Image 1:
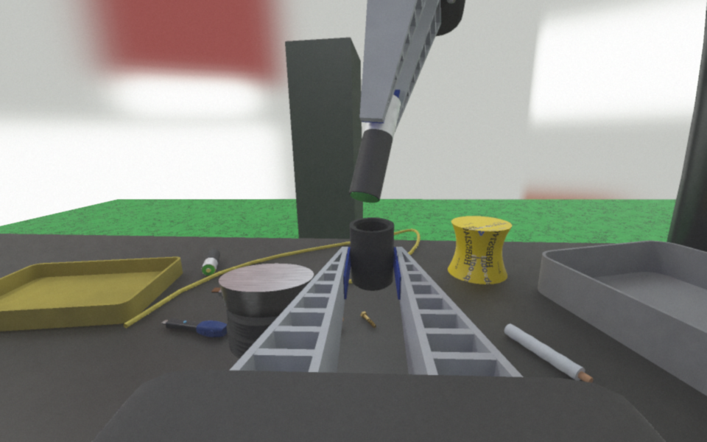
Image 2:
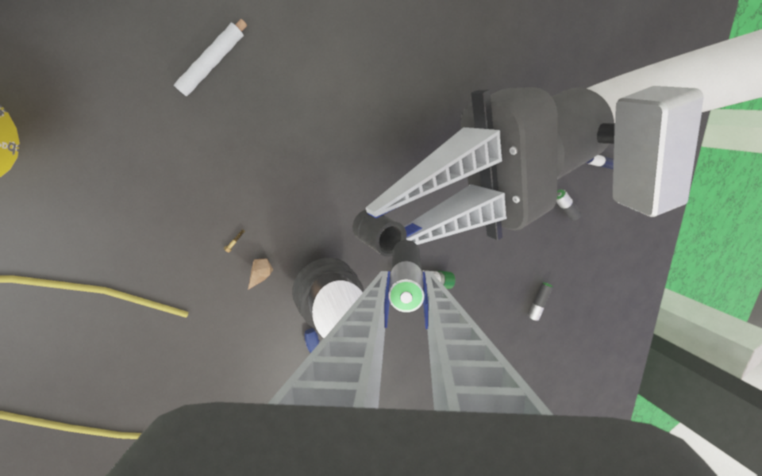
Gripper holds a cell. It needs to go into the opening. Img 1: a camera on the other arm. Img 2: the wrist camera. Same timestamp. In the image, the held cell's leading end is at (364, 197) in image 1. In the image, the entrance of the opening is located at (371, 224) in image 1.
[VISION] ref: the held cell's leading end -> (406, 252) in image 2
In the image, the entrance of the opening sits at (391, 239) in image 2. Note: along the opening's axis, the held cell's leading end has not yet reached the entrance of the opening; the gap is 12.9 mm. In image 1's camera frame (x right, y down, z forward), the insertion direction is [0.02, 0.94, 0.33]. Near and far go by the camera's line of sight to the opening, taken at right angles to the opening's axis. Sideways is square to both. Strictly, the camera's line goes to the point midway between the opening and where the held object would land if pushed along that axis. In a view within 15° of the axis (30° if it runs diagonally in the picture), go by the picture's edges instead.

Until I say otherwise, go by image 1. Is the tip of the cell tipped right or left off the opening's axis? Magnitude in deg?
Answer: 13° left

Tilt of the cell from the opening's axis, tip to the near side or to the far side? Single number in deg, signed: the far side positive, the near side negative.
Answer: -33

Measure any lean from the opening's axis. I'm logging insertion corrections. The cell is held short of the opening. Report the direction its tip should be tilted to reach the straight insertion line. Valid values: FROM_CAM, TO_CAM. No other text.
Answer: FROM_CAM

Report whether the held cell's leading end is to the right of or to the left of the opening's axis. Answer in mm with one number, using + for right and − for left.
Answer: -3.4

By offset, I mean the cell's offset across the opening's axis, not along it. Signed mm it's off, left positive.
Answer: 3.4 mm
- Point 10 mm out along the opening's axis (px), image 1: (371, 203)
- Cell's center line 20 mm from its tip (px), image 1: (373, 157)
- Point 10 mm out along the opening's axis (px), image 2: (401, 245)
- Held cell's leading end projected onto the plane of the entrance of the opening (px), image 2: (393, 244)
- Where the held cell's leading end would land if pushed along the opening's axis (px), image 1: (364, 224)
